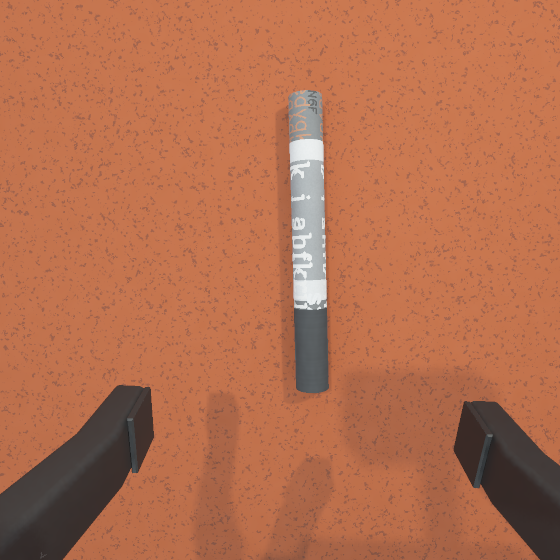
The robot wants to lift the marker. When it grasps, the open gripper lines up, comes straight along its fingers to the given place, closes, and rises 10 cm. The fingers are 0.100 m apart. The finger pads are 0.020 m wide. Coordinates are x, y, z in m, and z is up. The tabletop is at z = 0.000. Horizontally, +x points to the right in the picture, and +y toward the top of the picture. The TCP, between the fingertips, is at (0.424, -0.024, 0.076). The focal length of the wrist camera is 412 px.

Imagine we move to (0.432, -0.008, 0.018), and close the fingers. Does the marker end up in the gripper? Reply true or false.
false

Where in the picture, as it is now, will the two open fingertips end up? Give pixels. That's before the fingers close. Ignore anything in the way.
(207, 329) and (422, 339)

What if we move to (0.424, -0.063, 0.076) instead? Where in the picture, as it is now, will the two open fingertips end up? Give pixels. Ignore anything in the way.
(156, 525) and (455, 538)

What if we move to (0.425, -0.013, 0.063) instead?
(164, 367) and (443, 379)
